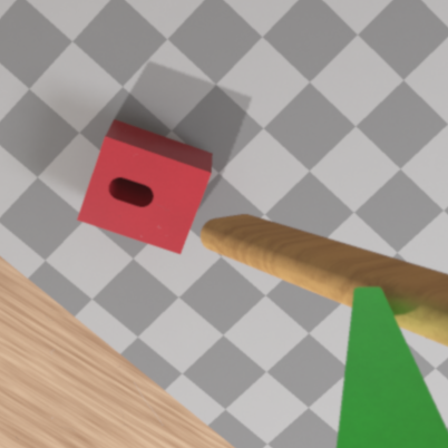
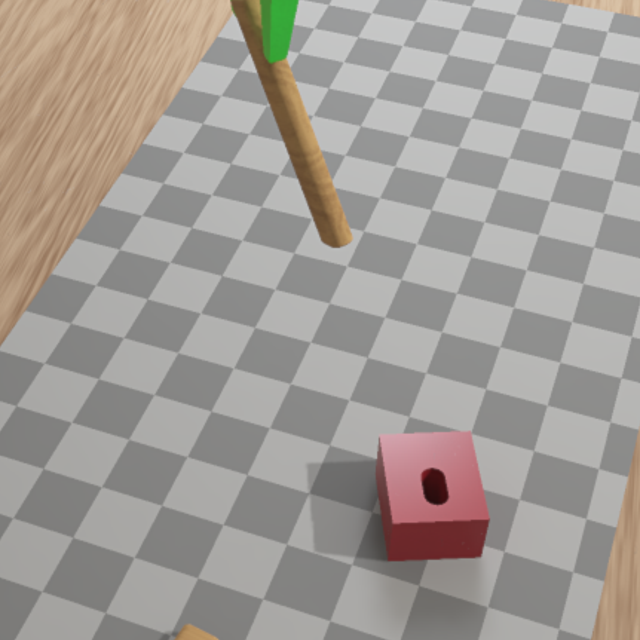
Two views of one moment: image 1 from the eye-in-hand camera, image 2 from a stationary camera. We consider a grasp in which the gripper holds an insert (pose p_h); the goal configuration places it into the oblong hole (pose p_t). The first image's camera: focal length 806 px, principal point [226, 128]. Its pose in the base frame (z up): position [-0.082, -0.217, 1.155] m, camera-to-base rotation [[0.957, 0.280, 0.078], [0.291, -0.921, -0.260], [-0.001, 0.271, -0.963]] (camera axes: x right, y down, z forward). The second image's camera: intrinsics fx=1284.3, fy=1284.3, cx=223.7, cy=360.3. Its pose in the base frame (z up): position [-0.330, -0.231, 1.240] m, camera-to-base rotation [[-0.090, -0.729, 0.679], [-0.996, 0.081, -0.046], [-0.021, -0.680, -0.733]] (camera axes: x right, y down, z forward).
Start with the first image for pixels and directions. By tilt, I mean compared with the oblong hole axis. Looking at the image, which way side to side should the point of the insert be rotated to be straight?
Right
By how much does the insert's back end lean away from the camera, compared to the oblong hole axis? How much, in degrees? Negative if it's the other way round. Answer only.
-17
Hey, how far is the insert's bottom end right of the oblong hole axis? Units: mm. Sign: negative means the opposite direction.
26.4
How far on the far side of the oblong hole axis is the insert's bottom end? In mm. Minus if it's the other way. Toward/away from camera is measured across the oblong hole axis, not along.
-29.2
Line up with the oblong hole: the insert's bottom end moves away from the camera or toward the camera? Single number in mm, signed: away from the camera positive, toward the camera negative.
29.2
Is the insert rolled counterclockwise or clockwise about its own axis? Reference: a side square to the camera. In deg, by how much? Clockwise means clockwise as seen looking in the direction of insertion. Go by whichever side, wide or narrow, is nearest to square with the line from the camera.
25° counterclockwise
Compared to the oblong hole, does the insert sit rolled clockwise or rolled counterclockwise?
counterclockwise
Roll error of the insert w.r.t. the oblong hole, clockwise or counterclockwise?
counterclockwise
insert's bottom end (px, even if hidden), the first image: [228, 231]
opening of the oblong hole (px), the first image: [131, 192]
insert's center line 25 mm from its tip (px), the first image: [295, 254]
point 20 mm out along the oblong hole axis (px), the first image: [123, 215]
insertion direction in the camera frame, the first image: [0.00, -0.27, 0.96]
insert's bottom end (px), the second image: [337, 241]
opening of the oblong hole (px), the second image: [434, 486]
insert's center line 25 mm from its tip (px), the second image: [307, 160]
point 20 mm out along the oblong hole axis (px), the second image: [441, 447]
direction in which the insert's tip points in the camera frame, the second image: [0.37, 0.86, 0.35]
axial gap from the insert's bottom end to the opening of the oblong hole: 88.1 mm
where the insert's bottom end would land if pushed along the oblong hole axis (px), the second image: [326, 439]
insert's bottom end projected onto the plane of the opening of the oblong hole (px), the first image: [227, 122]
